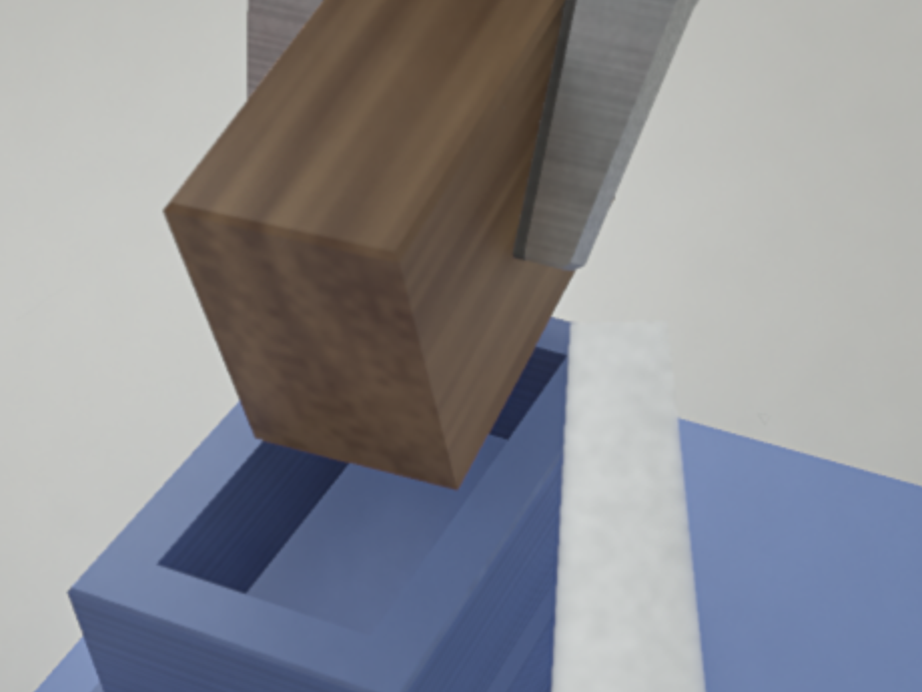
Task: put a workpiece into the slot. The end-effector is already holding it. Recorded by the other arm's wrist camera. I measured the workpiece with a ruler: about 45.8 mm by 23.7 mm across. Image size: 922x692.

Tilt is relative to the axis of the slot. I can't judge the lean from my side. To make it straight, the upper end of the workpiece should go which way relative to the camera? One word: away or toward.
away
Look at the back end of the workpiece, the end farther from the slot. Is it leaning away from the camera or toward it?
Toward it
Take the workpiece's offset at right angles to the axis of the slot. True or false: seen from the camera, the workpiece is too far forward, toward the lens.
False
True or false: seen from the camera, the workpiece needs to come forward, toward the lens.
True
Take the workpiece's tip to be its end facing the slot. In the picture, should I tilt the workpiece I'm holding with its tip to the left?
Yes
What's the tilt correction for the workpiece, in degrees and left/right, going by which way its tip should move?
5.7° left
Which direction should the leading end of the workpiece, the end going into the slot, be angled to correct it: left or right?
left
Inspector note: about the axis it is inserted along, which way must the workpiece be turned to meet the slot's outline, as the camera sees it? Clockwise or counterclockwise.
clockwise
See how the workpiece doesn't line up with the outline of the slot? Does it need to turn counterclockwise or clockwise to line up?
clockwise
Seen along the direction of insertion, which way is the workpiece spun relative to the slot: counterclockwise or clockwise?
It's spun counterclockwise.
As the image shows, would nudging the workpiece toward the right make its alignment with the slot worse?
Yes
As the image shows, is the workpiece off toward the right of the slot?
Yes
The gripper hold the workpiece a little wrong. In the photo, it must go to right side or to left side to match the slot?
Left side
